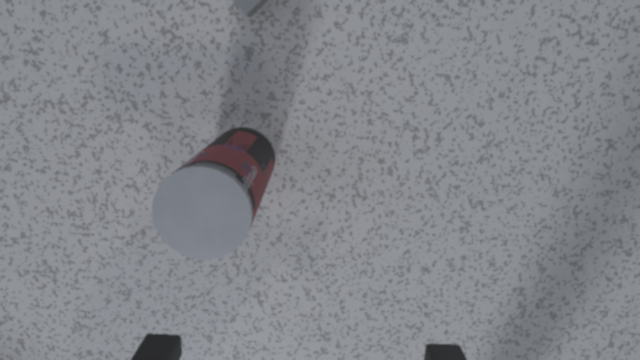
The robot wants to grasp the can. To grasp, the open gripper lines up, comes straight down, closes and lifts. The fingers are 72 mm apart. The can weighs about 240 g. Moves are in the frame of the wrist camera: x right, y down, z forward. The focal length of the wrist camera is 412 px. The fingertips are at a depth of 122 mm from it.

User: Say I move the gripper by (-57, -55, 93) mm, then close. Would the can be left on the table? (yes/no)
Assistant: yes
